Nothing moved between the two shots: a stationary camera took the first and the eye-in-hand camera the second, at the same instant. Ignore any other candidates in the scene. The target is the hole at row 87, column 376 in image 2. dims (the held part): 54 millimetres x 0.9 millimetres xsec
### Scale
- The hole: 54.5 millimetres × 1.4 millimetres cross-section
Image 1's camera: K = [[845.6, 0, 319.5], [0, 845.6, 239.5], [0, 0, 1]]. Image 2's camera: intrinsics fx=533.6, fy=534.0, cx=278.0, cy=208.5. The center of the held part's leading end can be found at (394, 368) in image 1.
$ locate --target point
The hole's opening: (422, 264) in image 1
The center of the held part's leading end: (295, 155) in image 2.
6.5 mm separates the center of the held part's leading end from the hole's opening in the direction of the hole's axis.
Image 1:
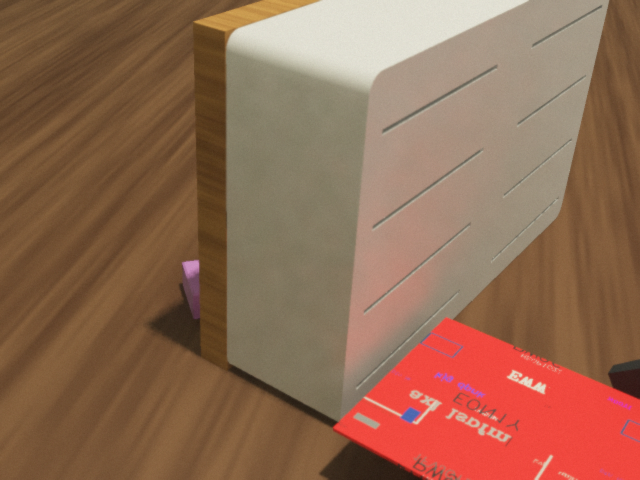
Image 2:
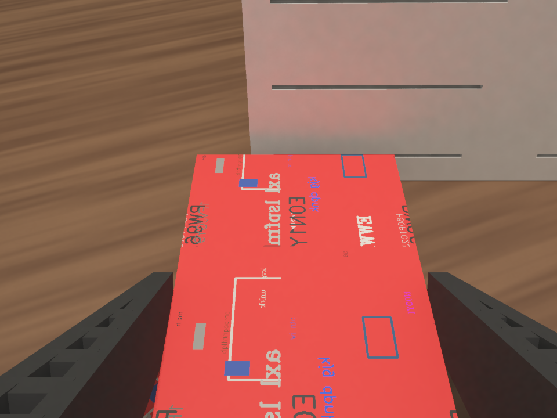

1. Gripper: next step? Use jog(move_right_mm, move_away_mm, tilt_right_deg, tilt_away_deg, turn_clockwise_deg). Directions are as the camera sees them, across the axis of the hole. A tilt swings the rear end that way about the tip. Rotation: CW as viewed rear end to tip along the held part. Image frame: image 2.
jog(23.3, -14.1, -1, 0, -1)
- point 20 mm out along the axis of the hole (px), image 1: (492, 293)
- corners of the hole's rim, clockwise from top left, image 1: (366, 308), (469, 223), (468, 227), (366, 313)
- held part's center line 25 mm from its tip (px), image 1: (486, 412)
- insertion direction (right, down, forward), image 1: [-0.81, -0.34, 0.48]
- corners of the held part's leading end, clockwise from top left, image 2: (201, 154), (389, 154), (388, 156), (202, 156)
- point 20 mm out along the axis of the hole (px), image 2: (387, 134)
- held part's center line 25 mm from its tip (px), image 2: (297, 221)
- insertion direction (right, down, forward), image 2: [0.01, -0.71, 0.71]
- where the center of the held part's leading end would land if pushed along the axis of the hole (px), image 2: (295, 140)
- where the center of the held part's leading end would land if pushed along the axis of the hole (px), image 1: (372, 357)
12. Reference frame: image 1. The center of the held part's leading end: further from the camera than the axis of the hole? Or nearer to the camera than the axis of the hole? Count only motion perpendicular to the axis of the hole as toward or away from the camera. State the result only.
nearer
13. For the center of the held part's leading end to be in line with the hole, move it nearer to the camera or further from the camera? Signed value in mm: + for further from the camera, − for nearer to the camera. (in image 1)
5.5
